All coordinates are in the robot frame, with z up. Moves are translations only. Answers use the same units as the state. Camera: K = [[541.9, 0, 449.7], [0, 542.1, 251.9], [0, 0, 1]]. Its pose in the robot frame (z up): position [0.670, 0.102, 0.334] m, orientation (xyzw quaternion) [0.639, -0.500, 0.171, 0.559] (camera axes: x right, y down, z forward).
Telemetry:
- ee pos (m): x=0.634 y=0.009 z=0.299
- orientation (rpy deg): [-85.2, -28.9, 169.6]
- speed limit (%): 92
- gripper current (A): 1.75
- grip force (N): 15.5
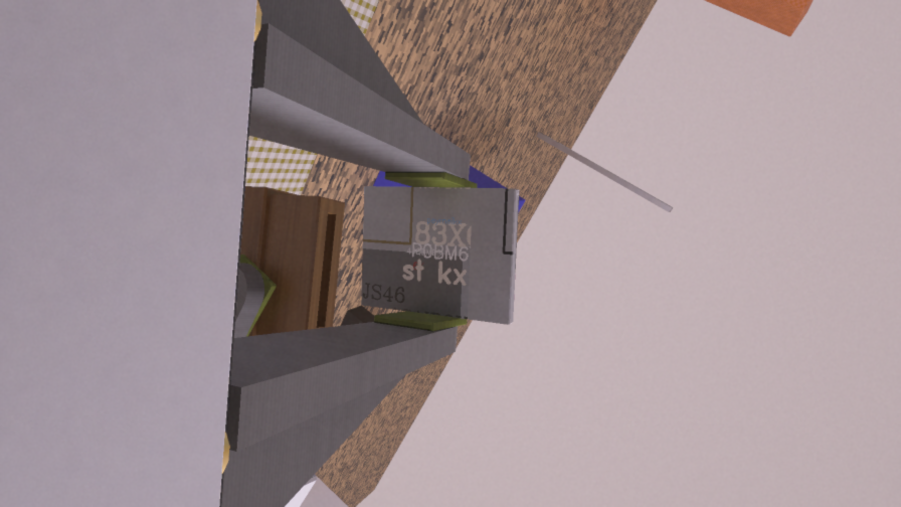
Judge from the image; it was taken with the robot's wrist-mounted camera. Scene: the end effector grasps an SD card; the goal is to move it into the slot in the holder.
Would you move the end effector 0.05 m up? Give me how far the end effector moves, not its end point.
x=0.000 y=0.000 z=0.050
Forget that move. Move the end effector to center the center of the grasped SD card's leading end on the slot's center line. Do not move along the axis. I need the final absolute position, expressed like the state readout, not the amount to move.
x=0.629 y=0.008 z=0.302
